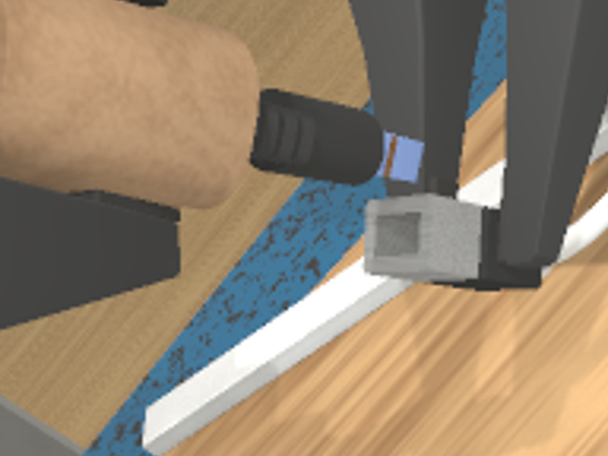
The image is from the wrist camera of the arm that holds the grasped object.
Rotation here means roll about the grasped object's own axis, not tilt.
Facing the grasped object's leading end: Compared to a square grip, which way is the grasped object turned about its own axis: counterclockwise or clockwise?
counterclockwise

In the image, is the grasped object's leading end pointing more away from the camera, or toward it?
away

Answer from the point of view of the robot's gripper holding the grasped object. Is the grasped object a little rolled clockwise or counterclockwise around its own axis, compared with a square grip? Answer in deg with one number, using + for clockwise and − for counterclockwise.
20

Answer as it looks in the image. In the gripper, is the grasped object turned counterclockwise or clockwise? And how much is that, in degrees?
20 degrees clockwise

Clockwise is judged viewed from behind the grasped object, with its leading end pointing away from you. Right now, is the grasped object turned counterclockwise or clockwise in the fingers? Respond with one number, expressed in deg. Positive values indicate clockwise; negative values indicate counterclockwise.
20
